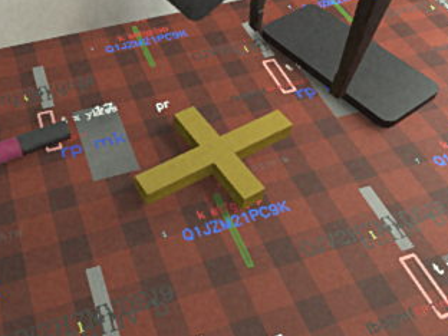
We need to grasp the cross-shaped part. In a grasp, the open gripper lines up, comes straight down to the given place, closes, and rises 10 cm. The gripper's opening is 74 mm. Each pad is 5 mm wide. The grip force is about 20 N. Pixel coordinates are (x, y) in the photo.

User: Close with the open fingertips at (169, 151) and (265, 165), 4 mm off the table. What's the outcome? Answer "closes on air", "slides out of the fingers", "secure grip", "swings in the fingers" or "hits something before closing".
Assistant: secure grip
